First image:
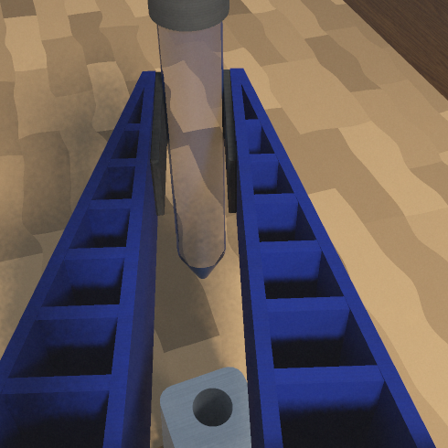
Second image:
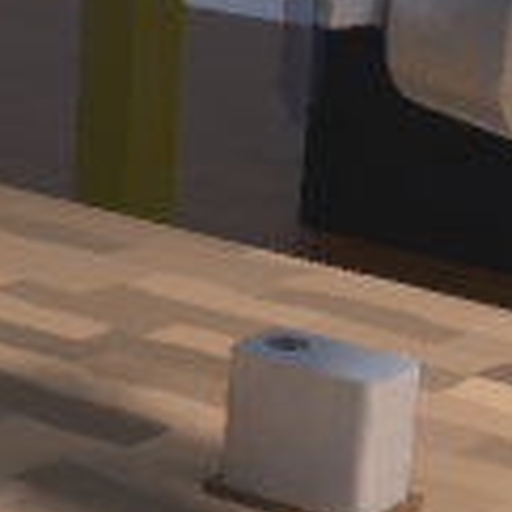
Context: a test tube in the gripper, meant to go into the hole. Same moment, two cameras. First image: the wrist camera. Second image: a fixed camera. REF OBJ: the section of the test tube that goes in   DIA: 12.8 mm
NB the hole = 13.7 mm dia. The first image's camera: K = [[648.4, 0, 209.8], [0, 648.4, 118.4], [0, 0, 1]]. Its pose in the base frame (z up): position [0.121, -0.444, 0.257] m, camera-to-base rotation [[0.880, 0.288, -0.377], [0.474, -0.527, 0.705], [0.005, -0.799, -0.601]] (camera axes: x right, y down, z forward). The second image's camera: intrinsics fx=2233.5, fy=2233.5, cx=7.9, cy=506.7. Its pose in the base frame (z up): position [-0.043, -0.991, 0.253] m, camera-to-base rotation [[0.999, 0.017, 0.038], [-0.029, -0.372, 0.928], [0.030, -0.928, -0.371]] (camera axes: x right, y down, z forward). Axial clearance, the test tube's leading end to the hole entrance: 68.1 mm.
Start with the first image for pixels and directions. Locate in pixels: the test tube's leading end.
(202, 274)

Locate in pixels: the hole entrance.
(212, 406)

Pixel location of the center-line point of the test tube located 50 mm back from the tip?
(195, 140)

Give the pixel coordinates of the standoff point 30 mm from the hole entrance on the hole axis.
(213, 355)

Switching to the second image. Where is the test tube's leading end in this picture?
(295, 123)

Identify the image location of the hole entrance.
(286, 343)

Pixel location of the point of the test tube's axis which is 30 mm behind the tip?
(305, 21)

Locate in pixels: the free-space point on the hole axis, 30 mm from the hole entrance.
(294, 248)

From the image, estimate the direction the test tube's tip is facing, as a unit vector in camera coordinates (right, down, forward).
[-0.04, 0.90, 0.44]

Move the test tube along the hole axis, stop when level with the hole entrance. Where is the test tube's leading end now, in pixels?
(277, 344)

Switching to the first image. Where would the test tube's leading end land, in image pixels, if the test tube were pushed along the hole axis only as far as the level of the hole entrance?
(203, 405)

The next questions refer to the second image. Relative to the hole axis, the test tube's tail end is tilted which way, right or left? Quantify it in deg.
Right, 1°

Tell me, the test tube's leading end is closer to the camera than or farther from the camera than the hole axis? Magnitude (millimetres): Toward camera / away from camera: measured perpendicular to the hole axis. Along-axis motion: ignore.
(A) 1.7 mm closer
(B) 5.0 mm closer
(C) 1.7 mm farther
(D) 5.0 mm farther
A

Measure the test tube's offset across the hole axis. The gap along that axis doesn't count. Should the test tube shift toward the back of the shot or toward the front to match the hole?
Toward the back

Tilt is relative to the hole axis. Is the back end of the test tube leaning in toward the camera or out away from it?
toward
